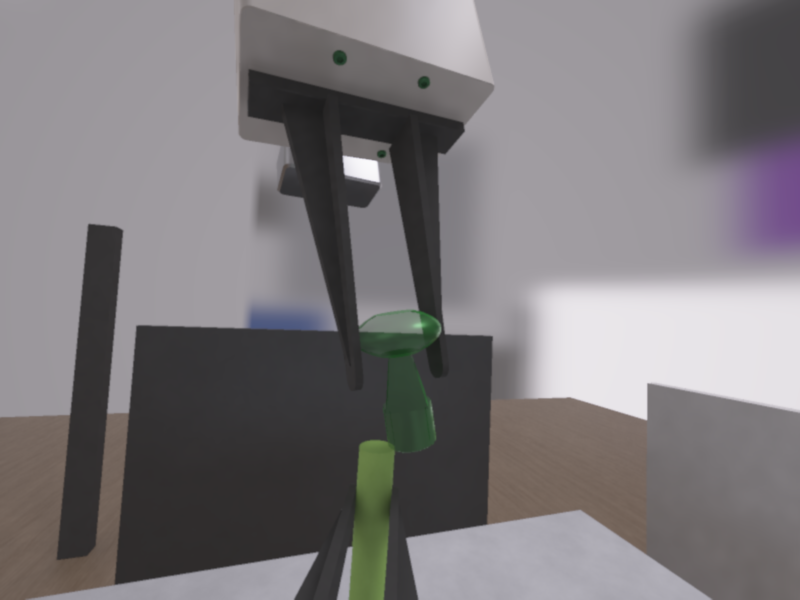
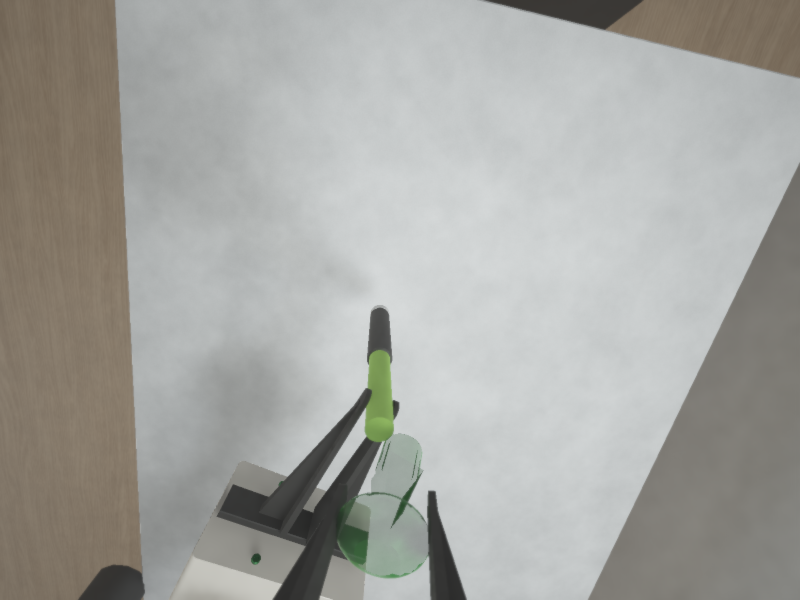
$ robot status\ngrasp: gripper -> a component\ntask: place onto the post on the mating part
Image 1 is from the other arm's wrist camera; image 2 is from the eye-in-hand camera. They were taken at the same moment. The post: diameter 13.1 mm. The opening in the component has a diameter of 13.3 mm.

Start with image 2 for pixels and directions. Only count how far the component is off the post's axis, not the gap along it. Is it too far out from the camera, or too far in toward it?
Too far out from the camera, 8.4 mm.

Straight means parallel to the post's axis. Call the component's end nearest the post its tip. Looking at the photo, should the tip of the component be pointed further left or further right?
It should be pointed further left.

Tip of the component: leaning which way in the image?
Right

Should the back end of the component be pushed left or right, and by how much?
Right, 13°

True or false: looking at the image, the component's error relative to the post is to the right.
True
